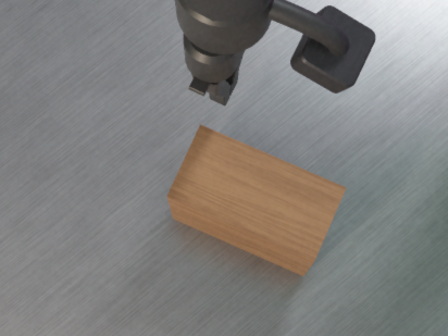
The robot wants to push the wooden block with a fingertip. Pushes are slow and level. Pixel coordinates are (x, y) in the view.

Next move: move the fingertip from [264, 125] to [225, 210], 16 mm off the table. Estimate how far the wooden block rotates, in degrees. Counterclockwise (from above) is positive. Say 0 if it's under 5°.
47

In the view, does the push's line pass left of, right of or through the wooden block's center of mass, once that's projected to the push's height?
Left of it

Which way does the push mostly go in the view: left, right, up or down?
down
